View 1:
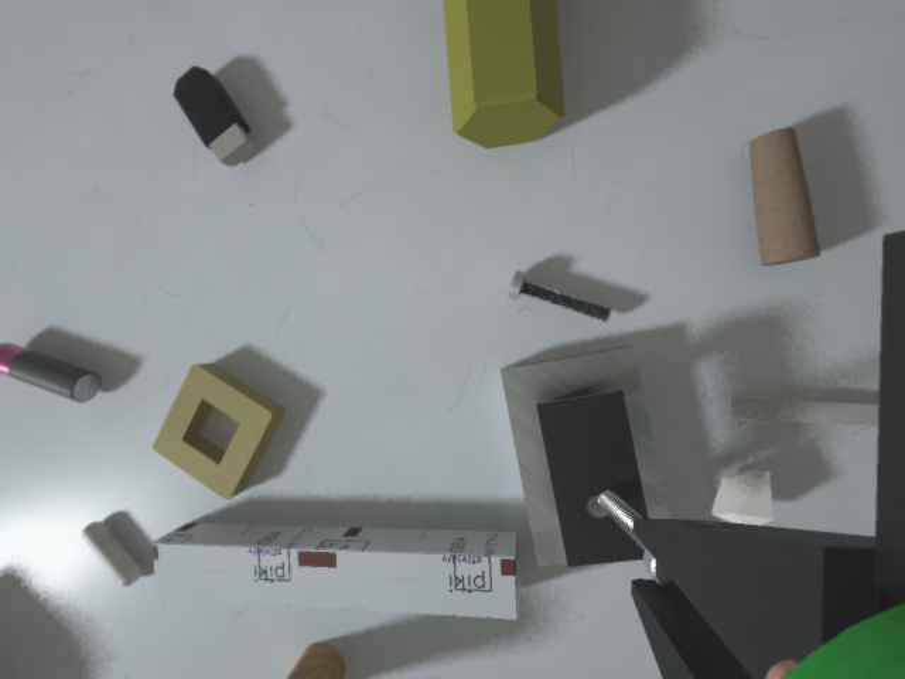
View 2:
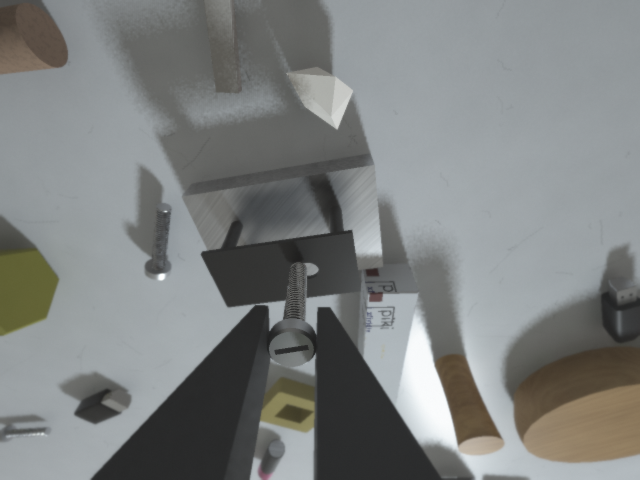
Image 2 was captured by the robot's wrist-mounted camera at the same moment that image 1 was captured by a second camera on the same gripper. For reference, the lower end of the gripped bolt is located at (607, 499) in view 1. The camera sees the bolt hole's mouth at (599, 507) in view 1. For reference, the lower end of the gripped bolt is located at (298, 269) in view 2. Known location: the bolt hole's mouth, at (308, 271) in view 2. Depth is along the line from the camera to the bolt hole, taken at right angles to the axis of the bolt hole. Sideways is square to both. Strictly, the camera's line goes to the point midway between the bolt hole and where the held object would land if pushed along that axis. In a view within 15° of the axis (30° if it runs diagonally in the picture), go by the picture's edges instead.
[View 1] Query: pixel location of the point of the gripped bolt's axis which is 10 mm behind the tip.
(621, 513)

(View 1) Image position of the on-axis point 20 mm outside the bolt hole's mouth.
(611, 535)

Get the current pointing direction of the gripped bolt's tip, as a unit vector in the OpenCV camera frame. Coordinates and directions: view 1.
[-0.05, -0.02, 1.00]

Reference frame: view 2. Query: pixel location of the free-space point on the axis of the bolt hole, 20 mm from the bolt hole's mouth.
(305, 316)

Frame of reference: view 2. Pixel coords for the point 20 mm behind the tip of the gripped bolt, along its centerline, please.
(295, 303)

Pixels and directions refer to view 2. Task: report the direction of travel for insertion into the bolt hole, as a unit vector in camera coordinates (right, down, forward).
[0.01, -0.58, 0.82]

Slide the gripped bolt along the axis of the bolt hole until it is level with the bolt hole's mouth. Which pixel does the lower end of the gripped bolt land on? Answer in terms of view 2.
(299, 266)

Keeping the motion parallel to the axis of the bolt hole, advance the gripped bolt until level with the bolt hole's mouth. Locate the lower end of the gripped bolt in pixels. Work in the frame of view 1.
(606, 497)

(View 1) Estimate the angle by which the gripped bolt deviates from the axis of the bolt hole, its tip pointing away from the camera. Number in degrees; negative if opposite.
-6.3

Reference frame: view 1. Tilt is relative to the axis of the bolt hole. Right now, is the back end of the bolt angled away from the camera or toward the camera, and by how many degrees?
Away from the camera, 6.3 degrees

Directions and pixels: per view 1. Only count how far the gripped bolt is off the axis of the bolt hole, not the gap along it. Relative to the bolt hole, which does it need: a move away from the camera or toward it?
away

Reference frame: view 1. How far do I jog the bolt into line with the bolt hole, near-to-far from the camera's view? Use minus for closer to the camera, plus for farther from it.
+2 mm

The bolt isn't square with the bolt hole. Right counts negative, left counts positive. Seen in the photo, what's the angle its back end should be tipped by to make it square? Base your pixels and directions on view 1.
11.4°

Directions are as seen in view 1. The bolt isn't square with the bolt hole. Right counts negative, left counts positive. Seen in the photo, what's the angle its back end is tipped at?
-11.4°

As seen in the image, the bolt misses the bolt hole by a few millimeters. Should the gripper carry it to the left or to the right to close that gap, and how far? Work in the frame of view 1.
To the left, 3 mm

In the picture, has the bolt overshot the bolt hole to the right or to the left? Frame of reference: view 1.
It has overshot to the right.

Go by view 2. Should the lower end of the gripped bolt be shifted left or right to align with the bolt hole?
right

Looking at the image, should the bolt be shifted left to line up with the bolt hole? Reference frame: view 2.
No
